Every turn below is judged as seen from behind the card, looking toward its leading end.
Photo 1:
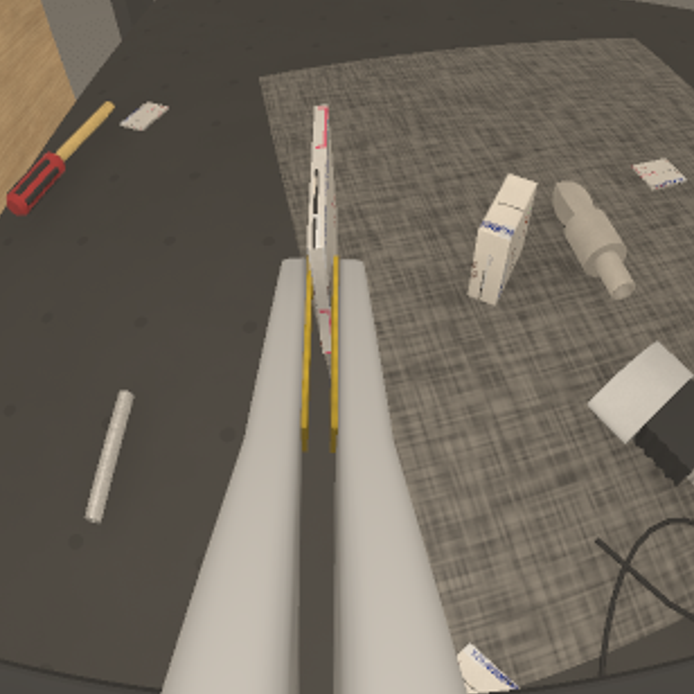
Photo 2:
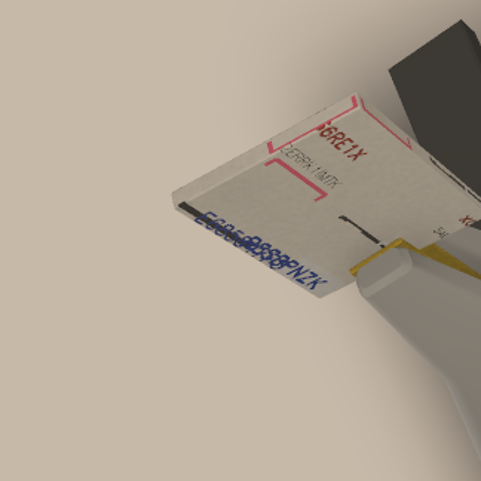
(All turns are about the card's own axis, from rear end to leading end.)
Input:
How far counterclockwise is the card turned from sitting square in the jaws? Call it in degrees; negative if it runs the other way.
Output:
5

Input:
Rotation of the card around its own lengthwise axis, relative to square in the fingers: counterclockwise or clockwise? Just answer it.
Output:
Counterclockwise
